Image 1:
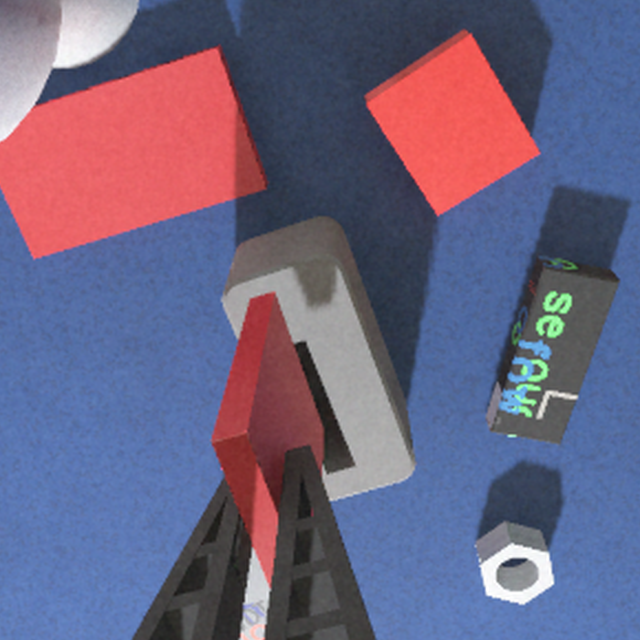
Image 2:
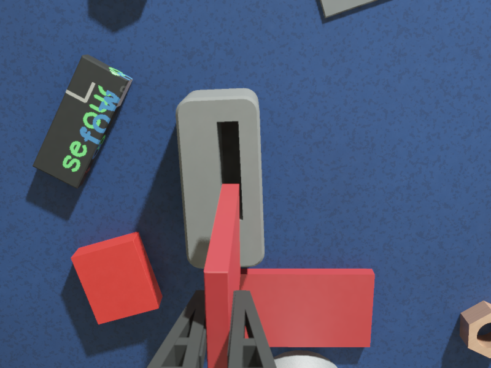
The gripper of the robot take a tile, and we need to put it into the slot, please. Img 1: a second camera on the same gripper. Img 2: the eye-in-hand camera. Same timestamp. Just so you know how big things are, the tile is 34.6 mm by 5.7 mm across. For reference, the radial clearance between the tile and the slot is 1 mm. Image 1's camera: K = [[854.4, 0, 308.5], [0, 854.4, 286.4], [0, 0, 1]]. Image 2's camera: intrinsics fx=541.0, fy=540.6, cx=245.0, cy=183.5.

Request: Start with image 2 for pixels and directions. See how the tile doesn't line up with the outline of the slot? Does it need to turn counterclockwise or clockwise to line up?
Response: counterclockwise

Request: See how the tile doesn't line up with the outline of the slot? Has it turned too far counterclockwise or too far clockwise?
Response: clockwise

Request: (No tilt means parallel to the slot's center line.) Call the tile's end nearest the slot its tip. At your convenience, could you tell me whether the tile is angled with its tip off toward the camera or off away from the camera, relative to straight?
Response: Toward

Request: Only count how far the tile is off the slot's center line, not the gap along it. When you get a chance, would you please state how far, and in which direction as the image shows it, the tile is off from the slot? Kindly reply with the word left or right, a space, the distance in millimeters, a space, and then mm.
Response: right 3 mm

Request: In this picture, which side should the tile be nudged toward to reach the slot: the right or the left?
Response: It should be nudged toward the left.

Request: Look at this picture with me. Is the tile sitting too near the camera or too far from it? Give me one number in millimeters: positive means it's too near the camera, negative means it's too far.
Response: -18 mm
